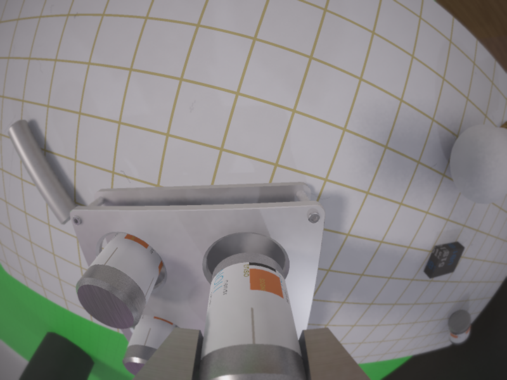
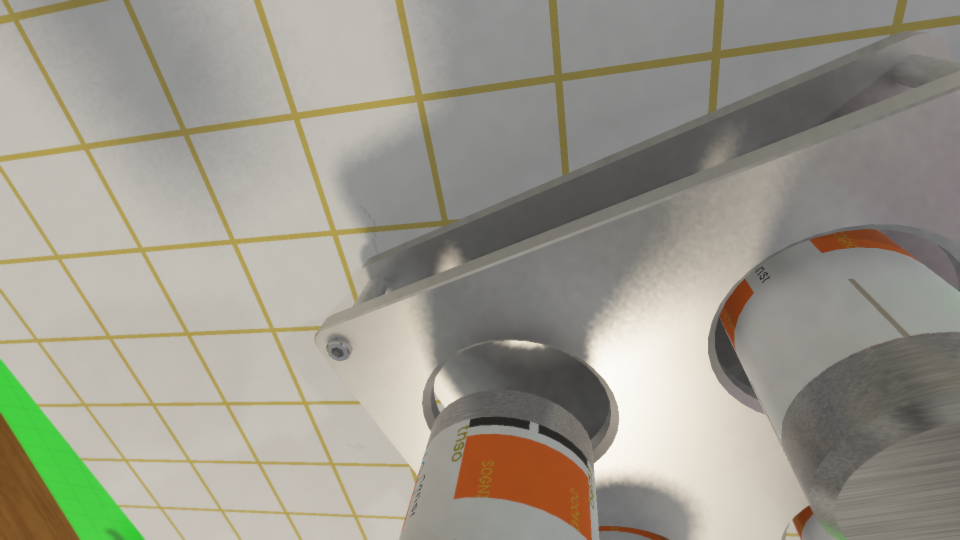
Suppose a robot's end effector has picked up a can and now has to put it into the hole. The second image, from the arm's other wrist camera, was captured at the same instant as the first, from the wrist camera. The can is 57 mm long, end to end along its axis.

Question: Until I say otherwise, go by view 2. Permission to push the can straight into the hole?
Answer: Yes. It's lined up and straight, so slide it straight in.
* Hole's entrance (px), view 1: (246, 269)
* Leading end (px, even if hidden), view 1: (248, 278)
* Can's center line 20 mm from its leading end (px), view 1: (249, 311)
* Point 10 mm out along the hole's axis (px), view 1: (246, 283)
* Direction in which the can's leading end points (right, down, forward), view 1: [-0.03, -0.32, 0.95]
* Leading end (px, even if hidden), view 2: (510, 442)
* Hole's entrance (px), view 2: (517, 417)
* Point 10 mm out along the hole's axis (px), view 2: (514, 456)
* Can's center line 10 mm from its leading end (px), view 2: (505, 486)
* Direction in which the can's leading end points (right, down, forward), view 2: [0.15, -0.49, 0.86]
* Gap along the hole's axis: 0.72 cm
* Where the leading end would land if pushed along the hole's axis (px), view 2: (513, 414)
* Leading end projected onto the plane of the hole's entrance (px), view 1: (247, 268)
